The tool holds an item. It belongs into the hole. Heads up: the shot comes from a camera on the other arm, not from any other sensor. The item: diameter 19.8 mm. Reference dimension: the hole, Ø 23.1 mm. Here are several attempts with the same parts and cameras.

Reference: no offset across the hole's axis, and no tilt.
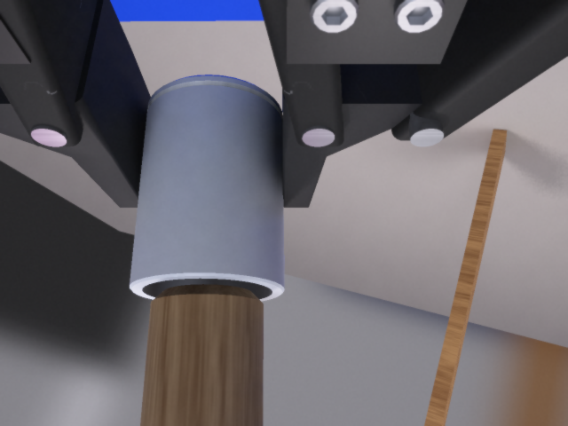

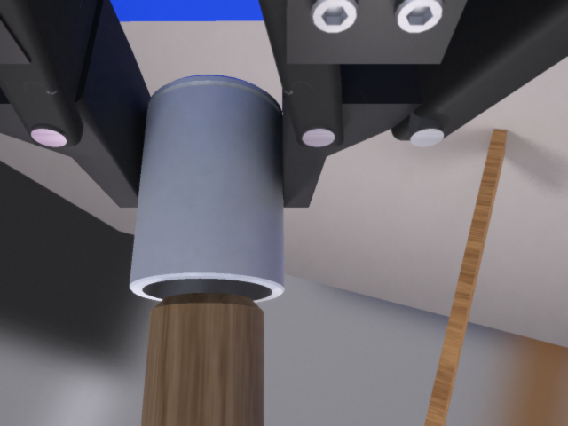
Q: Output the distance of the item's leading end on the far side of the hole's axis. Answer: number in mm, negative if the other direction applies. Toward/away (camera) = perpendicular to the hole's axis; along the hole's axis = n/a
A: 0.0
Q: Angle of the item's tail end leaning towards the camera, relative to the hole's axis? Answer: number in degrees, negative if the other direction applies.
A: +0.2
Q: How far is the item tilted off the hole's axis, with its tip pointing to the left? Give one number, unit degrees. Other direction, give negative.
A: +0.2
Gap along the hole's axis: 1.6 mm

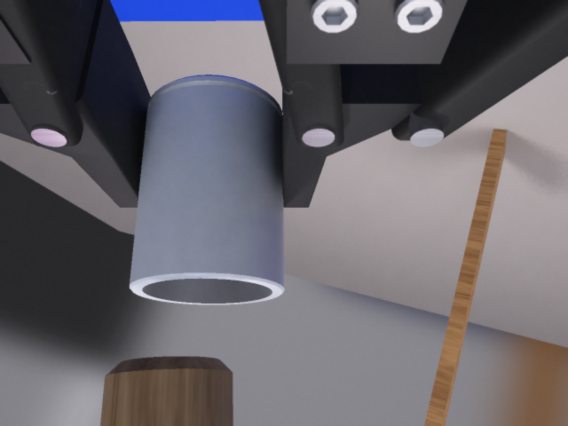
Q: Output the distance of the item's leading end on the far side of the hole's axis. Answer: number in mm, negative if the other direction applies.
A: -4.1
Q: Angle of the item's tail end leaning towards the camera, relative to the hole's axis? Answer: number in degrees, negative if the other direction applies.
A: +2.9
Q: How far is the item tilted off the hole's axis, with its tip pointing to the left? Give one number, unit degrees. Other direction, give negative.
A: +1.6
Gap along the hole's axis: 12.2 mm

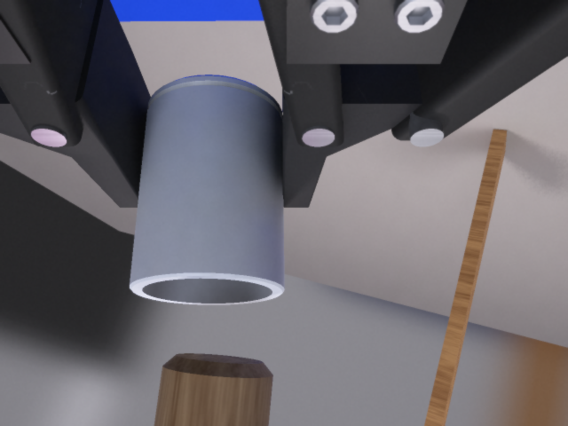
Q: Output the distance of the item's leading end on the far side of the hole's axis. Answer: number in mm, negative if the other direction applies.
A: +4.4
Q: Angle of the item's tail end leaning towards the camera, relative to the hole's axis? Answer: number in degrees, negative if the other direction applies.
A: -8.3
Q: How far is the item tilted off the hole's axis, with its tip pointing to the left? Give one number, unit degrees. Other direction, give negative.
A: -4.8
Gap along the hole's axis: 11.1 mm

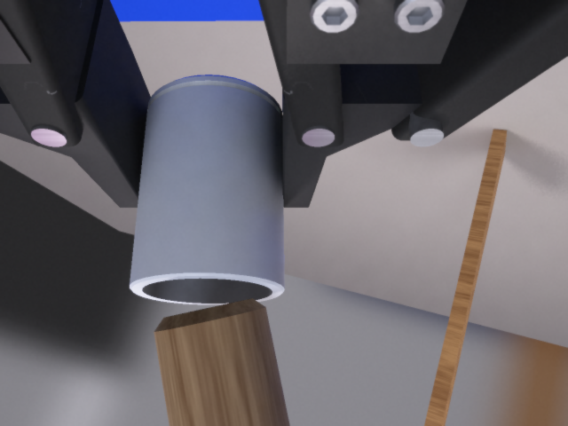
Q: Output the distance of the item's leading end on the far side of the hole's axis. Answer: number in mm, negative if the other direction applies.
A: -0.3
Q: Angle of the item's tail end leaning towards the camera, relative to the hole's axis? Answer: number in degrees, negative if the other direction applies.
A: -9.3
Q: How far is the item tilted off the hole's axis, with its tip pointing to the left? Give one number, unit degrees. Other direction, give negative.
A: +13.0
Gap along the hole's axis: 2.8 mm

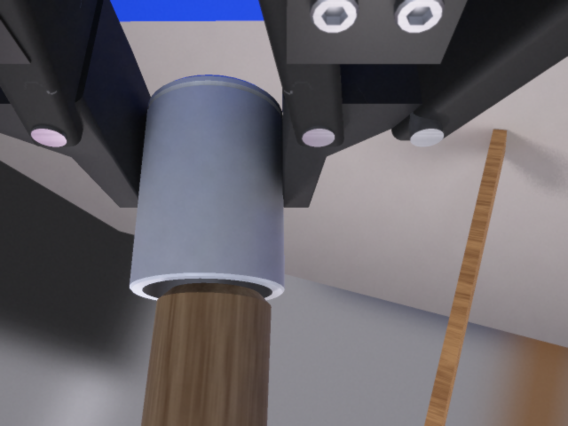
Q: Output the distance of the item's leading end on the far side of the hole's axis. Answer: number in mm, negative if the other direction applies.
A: -1.7
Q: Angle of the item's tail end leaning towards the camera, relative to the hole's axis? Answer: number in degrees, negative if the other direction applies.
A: +1.7
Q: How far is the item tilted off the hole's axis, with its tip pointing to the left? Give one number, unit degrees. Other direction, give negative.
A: -2.3
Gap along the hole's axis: 0.5 mm
